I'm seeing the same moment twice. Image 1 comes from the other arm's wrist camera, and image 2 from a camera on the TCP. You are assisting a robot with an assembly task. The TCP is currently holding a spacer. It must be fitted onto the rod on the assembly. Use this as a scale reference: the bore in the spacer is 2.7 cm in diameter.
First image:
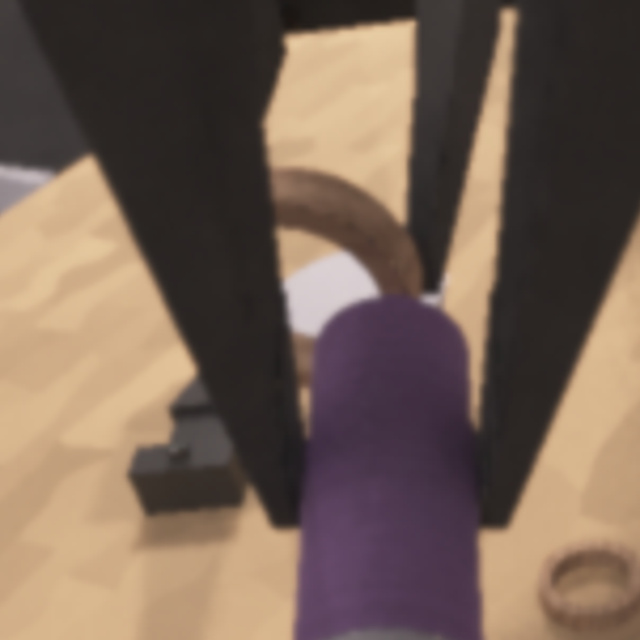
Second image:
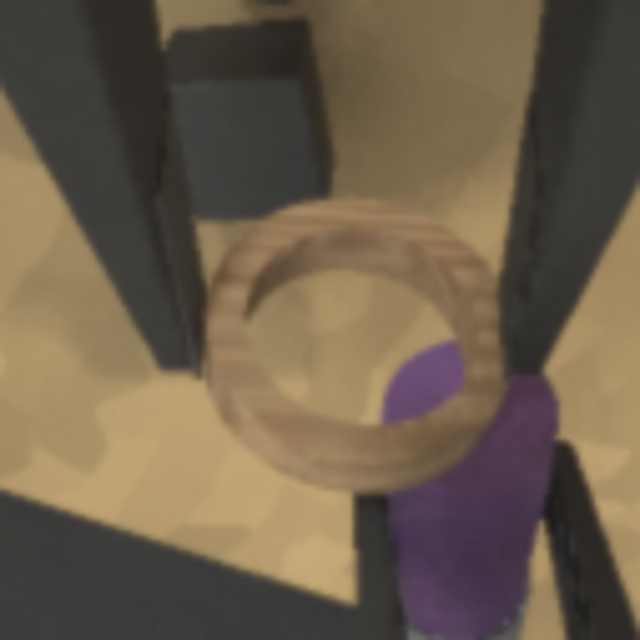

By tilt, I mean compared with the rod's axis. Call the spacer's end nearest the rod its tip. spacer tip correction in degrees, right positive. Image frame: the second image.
11
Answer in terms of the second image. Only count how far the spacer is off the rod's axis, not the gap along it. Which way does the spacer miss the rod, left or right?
left
